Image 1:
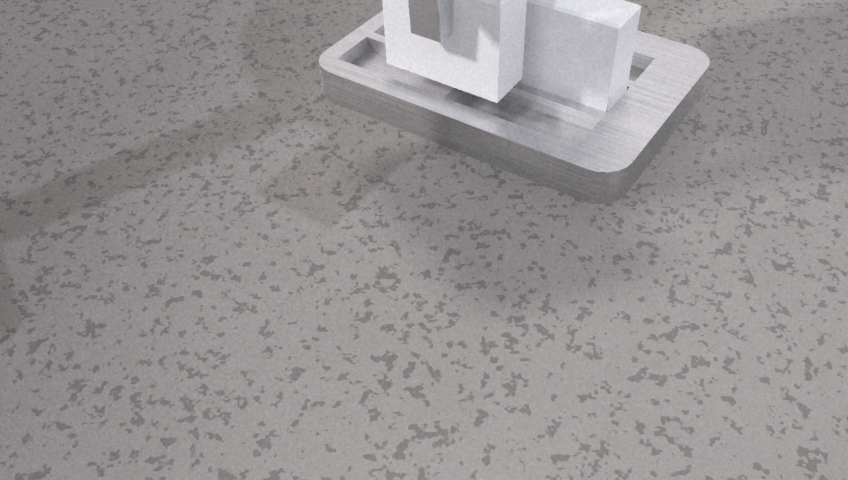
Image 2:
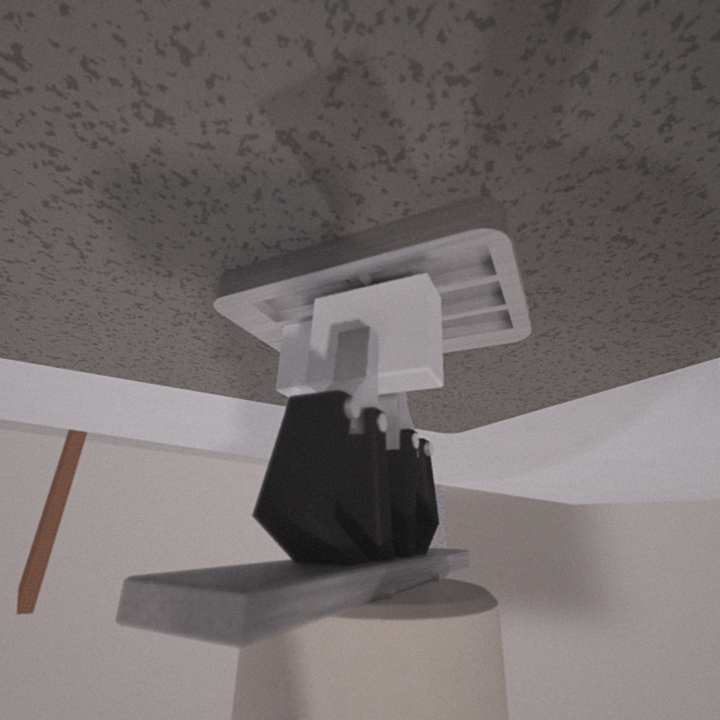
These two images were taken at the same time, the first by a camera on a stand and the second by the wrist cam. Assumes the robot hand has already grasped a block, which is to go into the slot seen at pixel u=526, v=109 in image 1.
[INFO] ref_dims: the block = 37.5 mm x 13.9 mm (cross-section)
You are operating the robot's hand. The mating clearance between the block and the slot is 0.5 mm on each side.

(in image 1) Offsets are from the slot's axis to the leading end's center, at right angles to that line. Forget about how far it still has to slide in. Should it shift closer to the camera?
Yes
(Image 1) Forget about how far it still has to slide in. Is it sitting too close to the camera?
No
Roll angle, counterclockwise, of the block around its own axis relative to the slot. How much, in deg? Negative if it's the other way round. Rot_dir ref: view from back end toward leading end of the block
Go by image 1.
0
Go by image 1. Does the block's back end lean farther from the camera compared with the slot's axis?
no
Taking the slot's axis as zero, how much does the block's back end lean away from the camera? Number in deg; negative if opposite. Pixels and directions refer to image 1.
-2
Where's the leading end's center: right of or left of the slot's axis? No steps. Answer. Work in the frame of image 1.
left
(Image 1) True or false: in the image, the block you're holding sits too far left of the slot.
True
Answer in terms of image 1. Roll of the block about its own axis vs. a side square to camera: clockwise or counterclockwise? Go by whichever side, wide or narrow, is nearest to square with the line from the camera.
clockwise
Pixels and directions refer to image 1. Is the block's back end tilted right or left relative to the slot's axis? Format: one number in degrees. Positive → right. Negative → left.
-1
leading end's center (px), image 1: (453, 72)
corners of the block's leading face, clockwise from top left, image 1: (390, 65), (414, 45), (518, 81), (496, 102)
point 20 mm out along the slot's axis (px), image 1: (531, 46)
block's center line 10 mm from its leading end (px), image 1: (453, 42)
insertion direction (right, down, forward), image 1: [0.01, 0.73, 0.69]
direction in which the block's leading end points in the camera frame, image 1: [0.03, 0.71, 0.71]
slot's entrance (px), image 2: (308, 303)
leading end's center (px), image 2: (377, 296)
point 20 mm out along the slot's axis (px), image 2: (303, 356)
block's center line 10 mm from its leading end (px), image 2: (375, 323)
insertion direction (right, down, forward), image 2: [0.04, -0.92, 0.39]
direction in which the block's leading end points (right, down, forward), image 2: [0.05, -0.91, 0.42]
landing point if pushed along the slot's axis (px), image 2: (377, 289)
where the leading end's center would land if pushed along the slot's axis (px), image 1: (453, 80)
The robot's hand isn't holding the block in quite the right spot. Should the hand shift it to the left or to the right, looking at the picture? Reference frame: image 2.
It should shift it to the left.
